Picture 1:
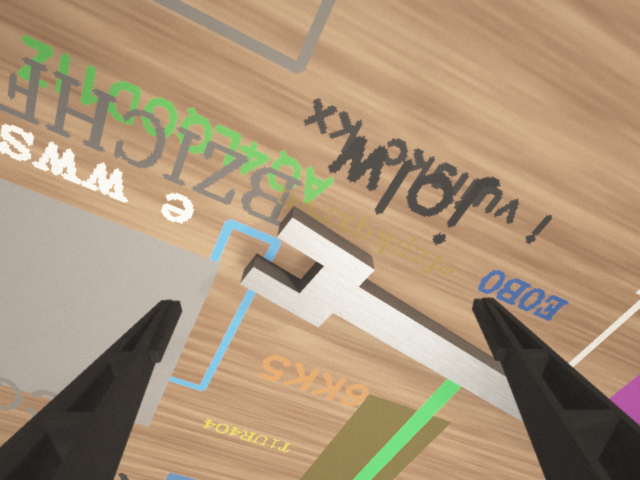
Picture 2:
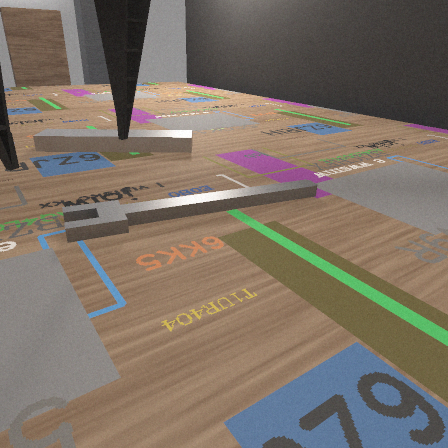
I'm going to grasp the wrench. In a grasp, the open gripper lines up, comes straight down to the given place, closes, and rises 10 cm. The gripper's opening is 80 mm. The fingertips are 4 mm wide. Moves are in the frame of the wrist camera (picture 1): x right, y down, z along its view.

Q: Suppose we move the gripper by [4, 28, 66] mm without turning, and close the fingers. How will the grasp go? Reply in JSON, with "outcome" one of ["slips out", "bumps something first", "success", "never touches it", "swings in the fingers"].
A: {"outcome": "bumps something first"}

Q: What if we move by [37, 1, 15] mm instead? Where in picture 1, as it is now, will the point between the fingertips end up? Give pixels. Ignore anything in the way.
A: [444, 300]

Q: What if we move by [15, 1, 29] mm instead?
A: [368, 293]

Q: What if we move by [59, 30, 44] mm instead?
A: [481, 366]
